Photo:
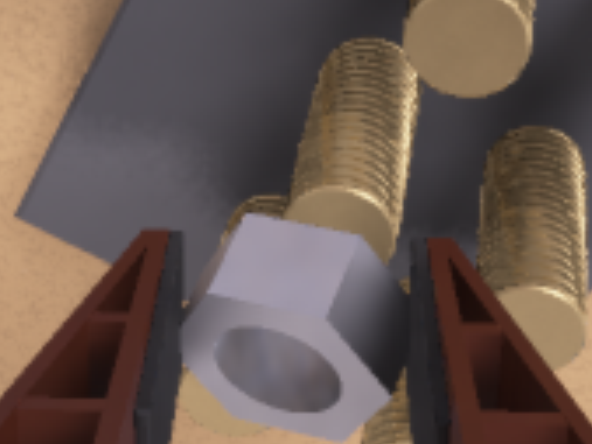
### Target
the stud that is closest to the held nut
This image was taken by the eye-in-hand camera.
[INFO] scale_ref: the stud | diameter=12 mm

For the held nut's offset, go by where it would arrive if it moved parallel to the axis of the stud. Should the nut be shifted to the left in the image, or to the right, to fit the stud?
It should be shifted to the right.
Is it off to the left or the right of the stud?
left
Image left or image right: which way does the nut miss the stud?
Image left
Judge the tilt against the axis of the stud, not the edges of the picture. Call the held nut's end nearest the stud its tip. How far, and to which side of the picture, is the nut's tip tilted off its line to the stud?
9° to the right
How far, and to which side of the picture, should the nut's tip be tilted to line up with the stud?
9° to the left
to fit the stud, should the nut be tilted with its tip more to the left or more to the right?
left
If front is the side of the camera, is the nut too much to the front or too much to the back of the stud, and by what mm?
Too much to the back, 1.3 mm.
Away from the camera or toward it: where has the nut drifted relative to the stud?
Away from it
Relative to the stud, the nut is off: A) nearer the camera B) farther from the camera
B
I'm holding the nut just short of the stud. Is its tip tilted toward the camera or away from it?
Toward the camera.
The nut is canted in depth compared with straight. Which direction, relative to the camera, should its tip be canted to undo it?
Away from the camera
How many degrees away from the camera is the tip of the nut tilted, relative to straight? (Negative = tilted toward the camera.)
-17°
